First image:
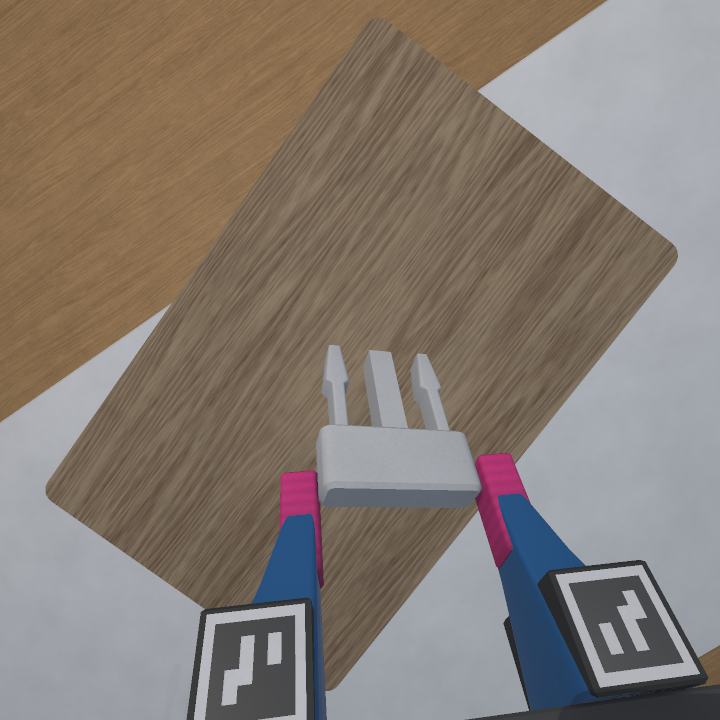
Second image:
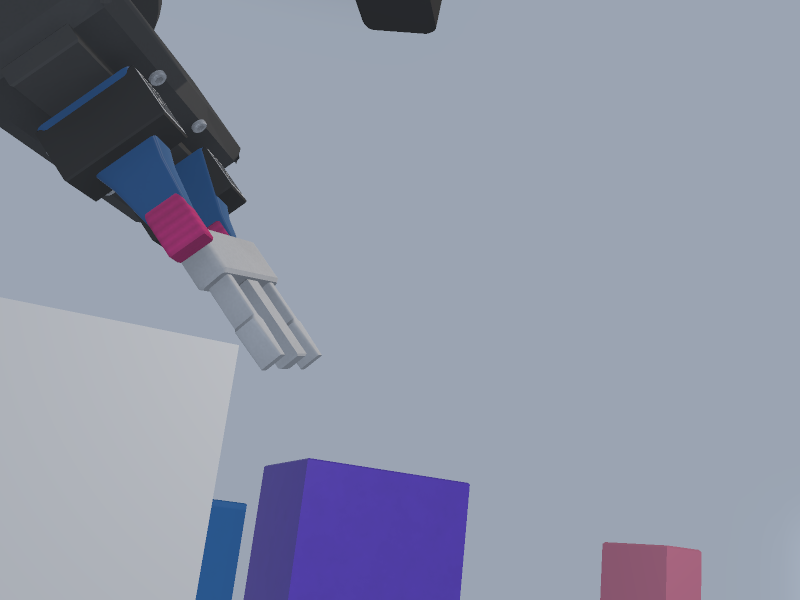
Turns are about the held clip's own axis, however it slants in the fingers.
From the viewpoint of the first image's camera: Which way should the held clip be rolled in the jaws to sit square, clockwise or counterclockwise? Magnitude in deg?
13° counterclockwise

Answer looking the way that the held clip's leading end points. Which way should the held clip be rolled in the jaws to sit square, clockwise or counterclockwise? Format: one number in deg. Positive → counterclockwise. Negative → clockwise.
13

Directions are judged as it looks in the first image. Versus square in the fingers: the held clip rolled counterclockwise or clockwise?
clockwise
